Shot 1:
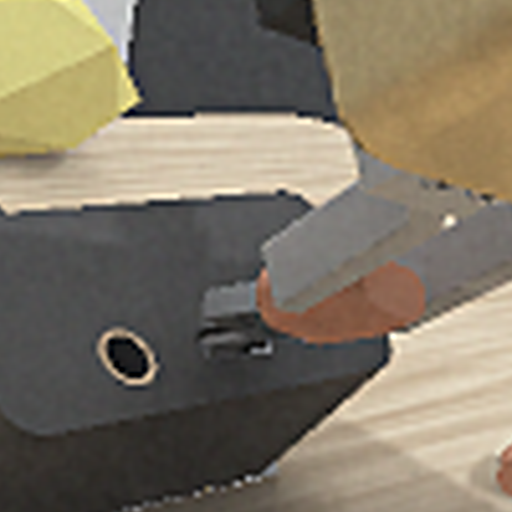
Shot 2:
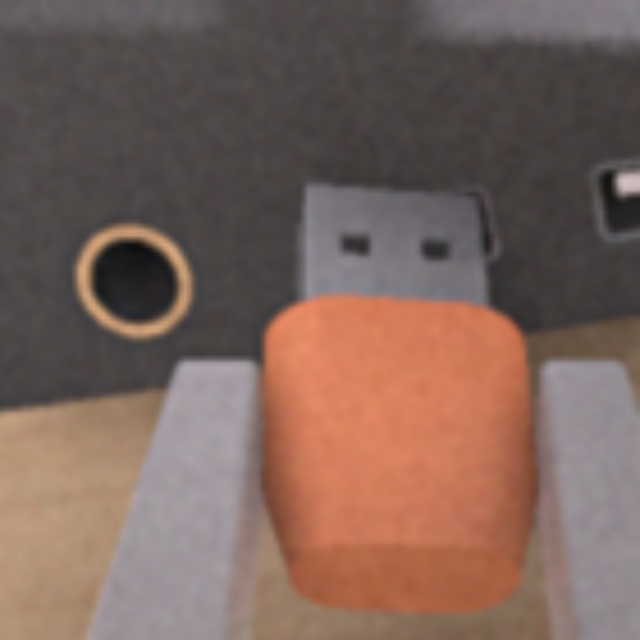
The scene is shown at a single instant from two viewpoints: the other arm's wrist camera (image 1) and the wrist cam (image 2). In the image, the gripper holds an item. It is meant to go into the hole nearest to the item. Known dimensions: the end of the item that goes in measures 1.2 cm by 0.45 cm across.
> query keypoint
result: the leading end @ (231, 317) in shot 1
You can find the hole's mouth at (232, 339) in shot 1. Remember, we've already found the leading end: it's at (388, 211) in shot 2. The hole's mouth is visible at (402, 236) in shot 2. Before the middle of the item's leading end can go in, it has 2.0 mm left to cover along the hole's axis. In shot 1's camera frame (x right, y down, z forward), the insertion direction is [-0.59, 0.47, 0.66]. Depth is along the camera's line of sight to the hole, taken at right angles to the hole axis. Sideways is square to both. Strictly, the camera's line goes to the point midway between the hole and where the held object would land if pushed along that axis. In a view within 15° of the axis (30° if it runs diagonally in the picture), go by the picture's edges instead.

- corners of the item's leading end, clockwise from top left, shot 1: (203, 290), (260, 313), (258, 342), (200, 321)
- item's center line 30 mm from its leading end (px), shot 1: (395, 288)
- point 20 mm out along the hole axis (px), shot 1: (313, 261)
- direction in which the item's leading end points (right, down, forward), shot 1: [-0.76, 0.05, 0.65]
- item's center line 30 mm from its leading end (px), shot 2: (405, 579)
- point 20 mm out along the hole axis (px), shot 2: (367, 351)
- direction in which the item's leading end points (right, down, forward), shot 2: [-0.04, -0.72, 0.69]
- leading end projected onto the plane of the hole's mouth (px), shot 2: (391, 202)
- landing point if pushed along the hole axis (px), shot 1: (223, 324)
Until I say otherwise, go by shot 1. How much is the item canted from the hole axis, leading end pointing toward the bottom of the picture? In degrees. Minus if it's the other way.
-25
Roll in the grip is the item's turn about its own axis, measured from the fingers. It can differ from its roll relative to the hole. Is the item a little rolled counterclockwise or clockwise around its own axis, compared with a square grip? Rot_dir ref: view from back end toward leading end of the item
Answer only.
clockwise
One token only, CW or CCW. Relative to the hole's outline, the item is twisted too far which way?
CW
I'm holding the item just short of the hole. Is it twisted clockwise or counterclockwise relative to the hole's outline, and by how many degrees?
Clockwise, 21 degrees.
